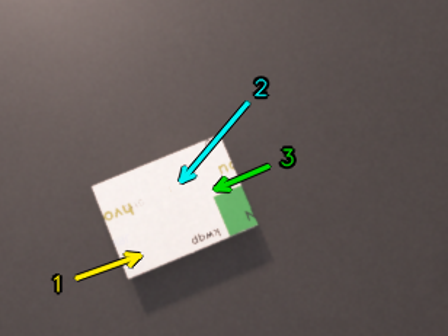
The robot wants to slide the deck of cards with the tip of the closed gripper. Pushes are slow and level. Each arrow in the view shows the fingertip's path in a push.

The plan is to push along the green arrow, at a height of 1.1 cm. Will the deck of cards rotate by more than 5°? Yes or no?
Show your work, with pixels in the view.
The push goes from (268, 166) to (216, 188).
In the view, it goes mostly left.
The center of mass is at (175, 207).
The push's line passes through the center of mass.
Pushing left, through the center of mass, slides it with almost no turn.
Answer: No
